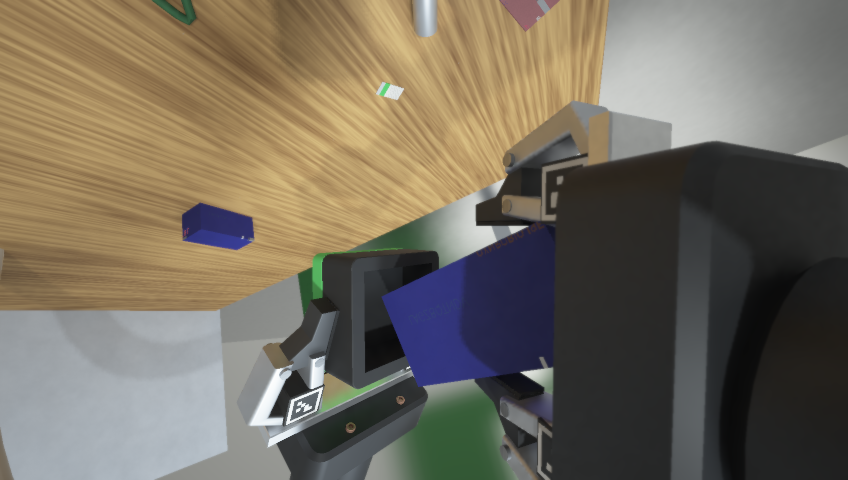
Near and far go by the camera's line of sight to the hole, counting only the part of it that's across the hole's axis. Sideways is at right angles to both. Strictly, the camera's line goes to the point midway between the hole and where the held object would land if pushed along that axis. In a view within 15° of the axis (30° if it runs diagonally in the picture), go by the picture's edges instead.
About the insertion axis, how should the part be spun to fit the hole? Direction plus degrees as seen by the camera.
CW 8°
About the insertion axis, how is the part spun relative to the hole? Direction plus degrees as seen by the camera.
CCW 8°
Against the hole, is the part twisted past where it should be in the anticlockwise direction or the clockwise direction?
anticlockwise
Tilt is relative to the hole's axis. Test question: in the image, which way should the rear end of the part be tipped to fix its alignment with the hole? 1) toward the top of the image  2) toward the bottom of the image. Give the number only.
2
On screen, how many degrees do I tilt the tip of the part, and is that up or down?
22°, up
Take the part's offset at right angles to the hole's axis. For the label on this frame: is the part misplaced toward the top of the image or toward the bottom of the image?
Bottom
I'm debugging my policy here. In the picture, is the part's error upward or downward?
Downward
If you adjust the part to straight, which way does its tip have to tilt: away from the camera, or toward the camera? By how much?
Toward the camera, 11 degrees
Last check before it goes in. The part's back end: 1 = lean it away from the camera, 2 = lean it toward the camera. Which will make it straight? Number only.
1
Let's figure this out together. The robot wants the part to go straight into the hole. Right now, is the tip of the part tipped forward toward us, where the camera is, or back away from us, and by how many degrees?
Back away from us, 11 degrees.
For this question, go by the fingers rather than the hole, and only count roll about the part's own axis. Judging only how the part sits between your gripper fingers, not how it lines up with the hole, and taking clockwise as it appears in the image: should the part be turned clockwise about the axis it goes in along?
Yes
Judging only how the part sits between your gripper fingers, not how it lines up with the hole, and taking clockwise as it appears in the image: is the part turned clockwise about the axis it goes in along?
No
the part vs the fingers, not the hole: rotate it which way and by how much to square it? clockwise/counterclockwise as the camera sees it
clockwise, 8°
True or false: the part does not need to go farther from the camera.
True
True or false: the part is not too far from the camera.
False
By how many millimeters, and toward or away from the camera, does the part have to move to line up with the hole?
10.7 mm toward the camera.
